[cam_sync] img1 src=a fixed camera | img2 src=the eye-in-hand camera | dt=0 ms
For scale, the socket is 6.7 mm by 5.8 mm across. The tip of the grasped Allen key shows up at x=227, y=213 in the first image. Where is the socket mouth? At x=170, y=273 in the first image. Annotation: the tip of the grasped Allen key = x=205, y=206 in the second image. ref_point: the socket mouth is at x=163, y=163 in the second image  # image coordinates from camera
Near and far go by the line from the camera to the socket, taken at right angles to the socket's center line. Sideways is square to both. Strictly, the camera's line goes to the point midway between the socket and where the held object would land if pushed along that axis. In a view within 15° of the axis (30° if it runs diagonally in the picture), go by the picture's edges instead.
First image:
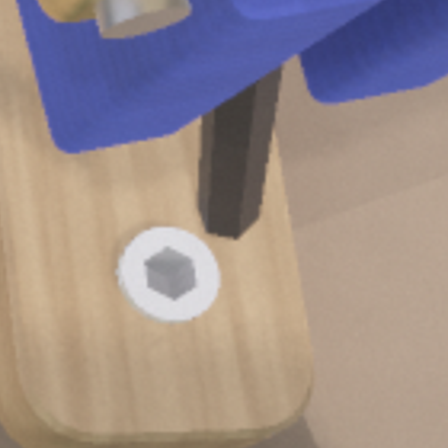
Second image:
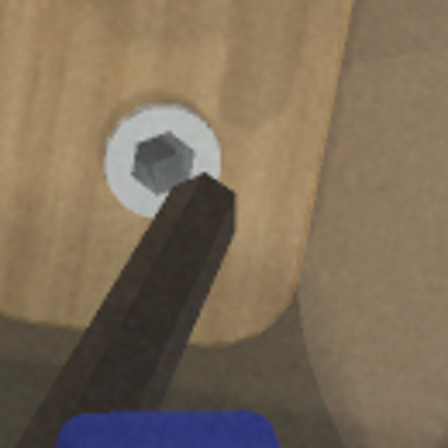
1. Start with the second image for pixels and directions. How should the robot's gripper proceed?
Swing the grasped Allen key's tail end 16.7 deg right and 12.6 deg away from the camera, pivoting on its tip. Twist it 9.3 deg clockwise, as seen from its tail end. Shift the grasped Allen key 1.9 mm left and 1.4 mm away from the camera. Then push it straight in.
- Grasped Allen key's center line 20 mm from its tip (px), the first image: x=234, y=152
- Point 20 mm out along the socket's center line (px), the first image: x=242, y=219
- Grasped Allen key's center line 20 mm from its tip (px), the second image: x=160, y=292
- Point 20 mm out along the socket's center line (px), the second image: x=202, y=253
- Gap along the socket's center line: 15.1 mm
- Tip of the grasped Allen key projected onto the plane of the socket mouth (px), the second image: x=174, y=143
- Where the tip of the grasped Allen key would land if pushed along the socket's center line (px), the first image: x=174, y=255
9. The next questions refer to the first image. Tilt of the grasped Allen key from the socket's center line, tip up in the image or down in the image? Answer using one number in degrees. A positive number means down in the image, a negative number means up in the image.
0.2
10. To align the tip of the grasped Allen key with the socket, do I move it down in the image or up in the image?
Down
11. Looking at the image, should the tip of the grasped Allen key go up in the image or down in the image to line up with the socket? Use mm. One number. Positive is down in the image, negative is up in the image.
2.2
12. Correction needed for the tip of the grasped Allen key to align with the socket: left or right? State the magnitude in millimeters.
0.7 mm left
